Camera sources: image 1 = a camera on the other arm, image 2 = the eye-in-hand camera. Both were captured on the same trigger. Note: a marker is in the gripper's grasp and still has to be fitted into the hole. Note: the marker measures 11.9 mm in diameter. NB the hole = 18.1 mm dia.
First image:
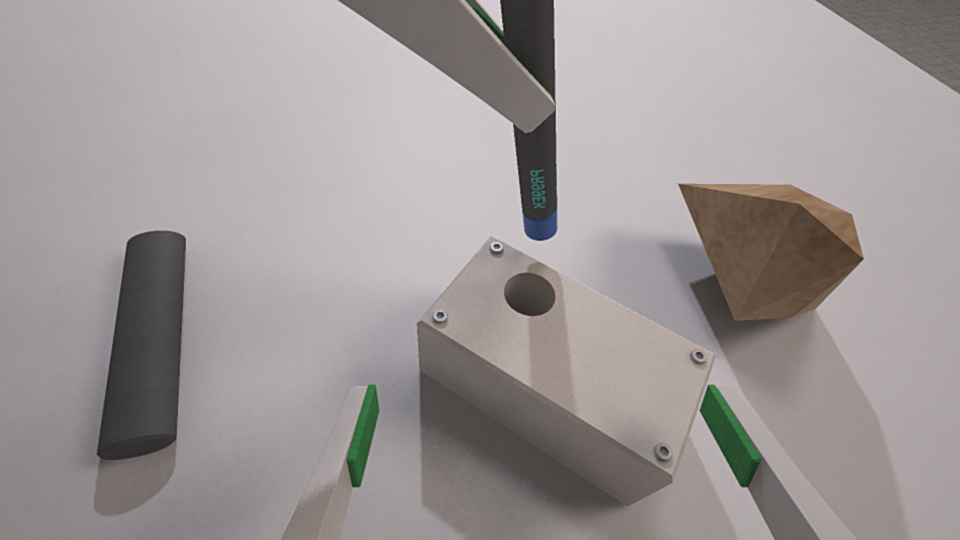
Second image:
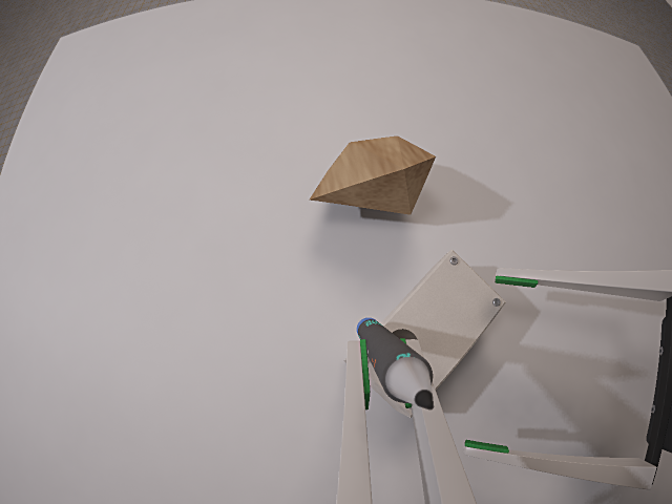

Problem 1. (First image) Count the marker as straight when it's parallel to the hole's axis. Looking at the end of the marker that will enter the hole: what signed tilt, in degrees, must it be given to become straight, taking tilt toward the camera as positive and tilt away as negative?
4°
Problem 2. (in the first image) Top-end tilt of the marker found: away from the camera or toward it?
The top end is tilted 4° toward the camera.
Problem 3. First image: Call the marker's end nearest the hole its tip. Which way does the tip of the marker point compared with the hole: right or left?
Right
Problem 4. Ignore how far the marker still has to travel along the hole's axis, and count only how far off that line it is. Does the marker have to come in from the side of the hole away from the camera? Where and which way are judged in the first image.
Yes
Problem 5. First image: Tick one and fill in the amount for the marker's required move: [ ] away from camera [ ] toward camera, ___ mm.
Toward camera, 21.2 mm
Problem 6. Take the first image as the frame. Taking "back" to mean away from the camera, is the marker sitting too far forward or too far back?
too far back
